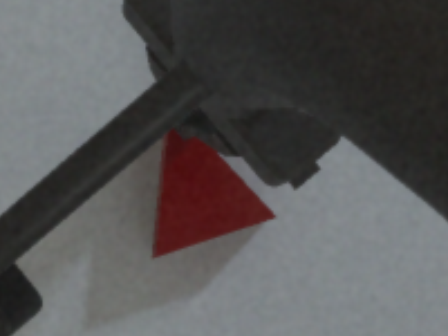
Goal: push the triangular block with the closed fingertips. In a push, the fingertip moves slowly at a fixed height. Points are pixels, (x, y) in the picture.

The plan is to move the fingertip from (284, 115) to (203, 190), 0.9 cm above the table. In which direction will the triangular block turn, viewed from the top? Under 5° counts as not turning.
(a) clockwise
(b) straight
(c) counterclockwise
b
